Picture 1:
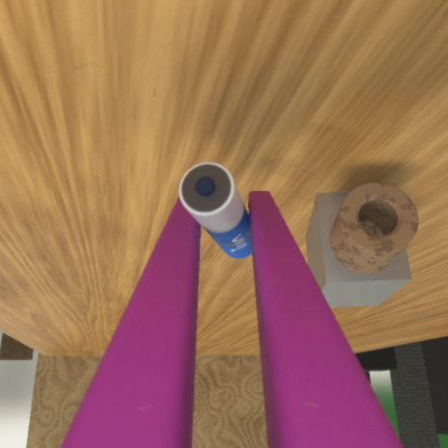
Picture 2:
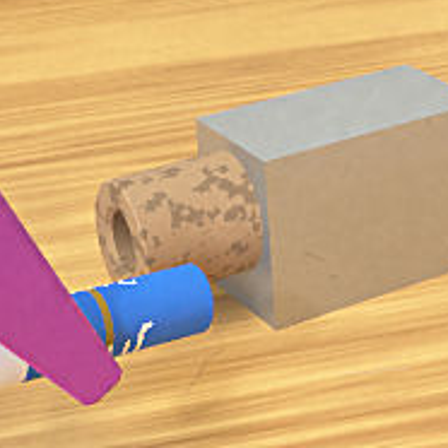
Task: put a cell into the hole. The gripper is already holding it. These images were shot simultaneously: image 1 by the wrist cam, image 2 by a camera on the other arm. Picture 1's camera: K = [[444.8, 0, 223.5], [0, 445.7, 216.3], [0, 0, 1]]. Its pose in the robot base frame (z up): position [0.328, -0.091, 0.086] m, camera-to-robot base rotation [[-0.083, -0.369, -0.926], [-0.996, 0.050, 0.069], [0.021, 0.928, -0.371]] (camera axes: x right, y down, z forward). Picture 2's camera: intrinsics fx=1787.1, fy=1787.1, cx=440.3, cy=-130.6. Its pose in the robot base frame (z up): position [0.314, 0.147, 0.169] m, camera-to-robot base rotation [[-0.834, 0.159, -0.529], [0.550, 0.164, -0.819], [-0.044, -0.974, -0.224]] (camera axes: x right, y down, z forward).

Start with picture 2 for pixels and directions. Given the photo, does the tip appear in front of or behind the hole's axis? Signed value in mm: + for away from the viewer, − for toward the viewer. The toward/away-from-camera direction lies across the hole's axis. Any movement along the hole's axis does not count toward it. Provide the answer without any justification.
-38.8
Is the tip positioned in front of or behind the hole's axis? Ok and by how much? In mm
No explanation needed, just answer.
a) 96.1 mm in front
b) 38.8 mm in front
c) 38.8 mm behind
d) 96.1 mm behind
b
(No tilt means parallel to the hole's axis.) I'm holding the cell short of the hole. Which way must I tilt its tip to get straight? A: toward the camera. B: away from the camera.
A
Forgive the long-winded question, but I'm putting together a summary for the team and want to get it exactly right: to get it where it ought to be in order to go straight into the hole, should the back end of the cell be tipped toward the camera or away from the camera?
Away
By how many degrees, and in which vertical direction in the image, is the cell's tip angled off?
3° down
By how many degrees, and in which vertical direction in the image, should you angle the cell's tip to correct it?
3° up
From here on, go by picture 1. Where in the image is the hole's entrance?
(379, 216)
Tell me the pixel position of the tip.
(239, 240)
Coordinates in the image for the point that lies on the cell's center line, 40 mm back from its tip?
(210, 194)
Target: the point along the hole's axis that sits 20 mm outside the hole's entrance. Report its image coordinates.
(398, 186)
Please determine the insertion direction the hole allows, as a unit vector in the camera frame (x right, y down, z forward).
[0.08, 0.37, 0.93]
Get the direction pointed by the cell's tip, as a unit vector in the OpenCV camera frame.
[0.17, 0.27, 0.95]
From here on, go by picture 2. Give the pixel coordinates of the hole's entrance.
(119, 243)
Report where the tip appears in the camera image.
(197, 297)
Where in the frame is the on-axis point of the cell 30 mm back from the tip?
(14, 345)
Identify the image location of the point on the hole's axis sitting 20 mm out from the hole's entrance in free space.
(8, 275)
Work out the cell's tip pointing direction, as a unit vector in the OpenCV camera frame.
[0.78, -0.08, 0.62]
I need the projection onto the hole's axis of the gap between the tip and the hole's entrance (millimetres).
4.1 mm
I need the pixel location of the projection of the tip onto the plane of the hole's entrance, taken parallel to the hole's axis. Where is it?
(221, 290)
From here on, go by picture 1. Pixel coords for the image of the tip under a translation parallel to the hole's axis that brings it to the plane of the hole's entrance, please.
(240, 244)
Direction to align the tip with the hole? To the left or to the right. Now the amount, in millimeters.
Right, 35.5 mm
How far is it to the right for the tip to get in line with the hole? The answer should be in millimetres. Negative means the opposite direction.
35.5
